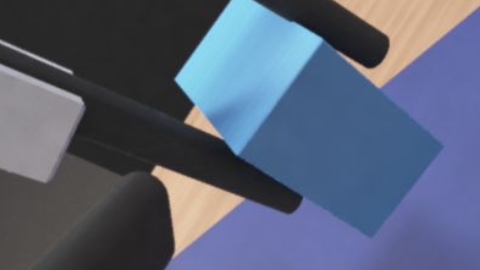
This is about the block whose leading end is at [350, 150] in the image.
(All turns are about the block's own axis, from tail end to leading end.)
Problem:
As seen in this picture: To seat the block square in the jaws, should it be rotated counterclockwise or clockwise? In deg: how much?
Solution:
Counterclockwise, 9°
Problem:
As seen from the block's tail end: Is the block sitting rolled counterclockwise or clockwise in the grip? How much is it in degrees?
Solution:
Counterclockwise, 9°
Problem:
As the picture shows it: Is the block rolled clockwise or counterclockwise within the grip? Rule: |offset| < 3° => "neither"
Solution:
Clockwise
